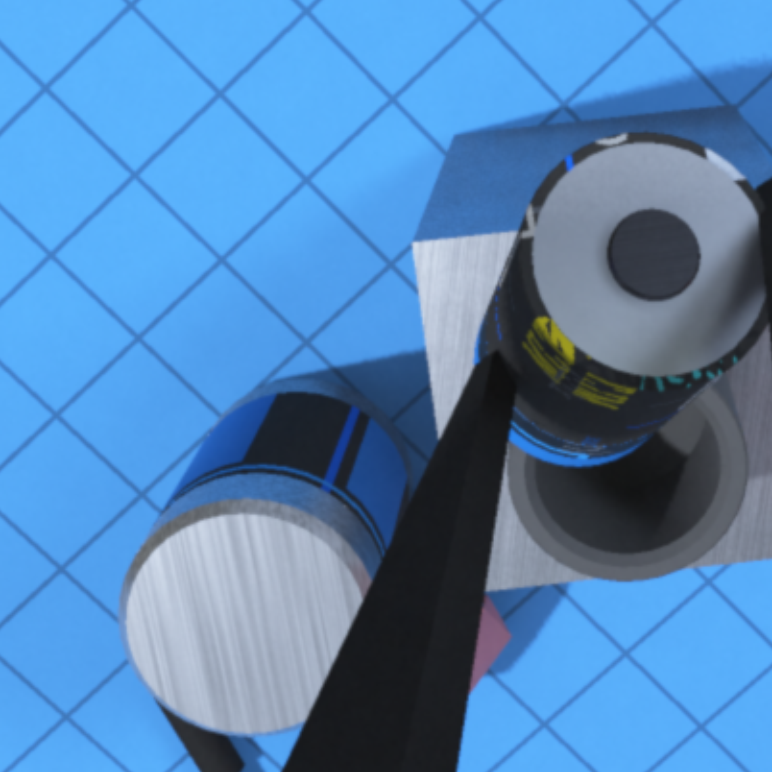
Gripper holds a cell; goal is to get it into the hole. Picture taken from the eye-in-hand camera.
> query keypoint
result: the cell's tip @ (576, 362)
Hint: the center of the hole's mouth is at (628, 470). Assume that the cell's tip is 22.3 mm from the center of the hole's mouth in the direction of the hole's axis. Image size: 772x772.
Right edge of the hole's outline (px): (721, 465)
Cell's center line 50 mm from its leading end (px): (652, 256)
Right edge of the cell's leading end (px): (676, 360)
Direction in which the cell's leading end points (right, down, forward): [-0.18, 0.34, 0.92]
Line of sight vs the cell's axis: 15°
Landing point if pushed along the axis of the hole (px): (575, 309)
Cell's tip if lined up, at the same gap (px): (634, 540)
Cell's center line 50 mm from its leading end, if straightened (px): (577, 538)

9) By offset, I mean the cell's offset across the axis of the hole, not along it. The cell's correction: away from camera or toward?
Away from the camera.

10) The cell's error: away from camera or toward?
Toward the camera.

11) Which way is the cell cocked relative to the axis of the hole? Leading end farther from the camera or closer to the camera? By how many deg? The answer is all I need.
Farther, 31°

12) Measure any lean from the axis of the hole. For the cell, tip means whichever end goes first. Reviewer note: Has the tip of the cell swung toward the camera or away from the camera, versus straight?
The tip has swung 31° away from the camera.
